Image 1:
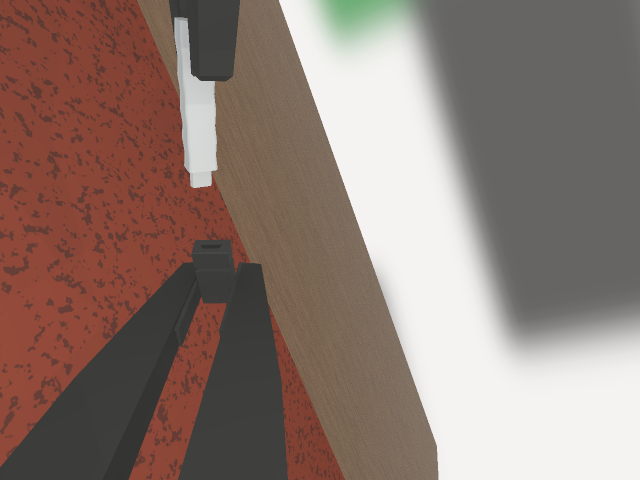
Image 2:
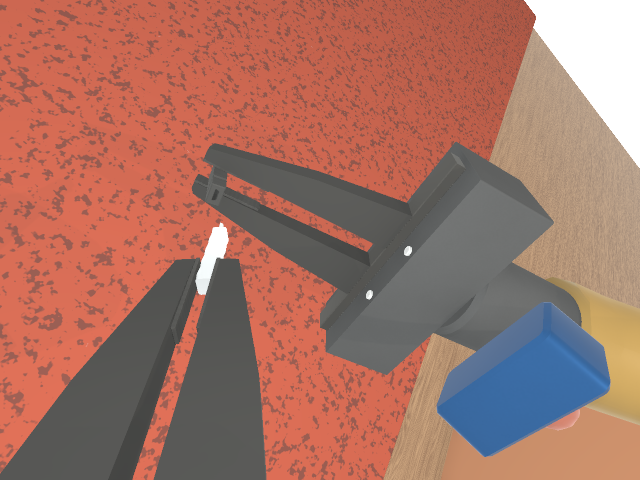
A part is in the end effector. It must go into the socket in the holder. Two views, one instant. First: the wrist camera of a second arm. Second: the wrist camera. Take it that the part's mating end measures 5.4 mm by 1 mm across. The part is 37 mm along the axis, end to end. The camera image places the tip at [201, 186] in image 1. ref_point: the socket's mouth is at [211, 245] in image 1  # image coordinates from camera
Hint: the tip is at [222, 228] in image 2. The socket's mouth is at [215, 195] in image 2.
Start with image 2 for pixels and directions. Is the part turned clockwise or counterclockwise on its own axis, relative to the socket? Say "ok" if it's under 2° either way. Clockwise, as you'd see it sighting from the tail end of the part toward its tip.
counterclockwise
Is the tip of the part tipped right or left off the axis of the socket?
right
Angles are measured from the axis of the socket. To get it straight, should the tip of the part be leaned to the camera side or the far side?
Lean it 6.6° to the camera side.
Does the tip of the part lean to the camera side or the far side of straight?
It leans to the far side, by 6.6°.
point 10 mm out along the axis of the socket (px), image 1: [205, 219]
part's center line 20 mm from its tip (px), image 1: [197, 105]
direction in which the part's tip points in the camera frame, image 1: [-0.11, 0.83, 0.54]
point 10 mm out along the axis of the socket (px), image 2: [213, 208]
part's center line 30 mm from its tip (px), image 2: [208, 273]
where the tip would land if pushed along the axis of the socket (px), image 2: [225, 195]
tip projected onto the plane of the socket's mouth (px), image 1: [215, 255]
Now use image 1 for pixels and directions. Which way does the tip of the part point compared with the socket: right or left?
Left
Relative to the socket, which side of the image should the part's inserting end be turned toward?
Right
